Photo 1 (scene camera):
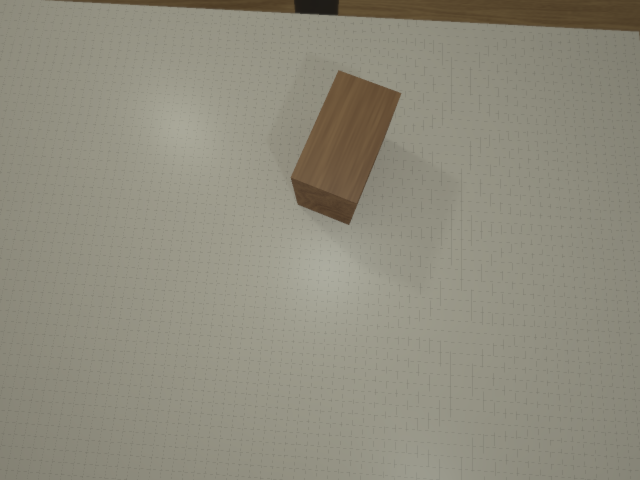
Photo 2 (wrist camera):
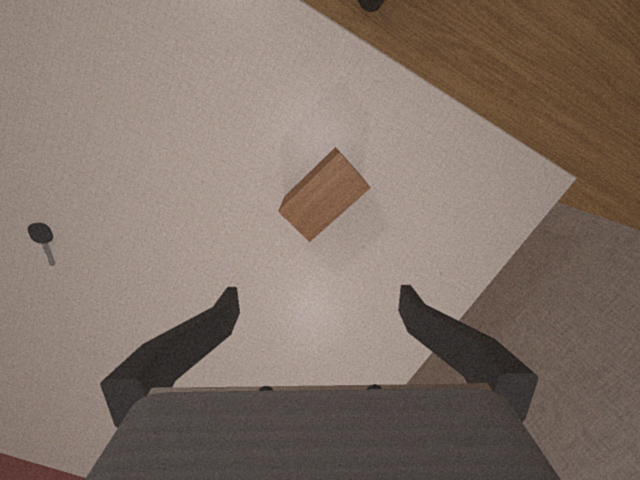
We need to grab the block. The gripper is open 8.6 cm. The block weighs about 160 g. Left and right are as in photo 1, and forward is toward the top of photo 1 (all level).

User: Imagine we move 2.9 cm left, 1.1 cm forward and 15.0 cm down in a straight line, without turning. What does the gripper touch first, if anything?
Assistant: Nothing
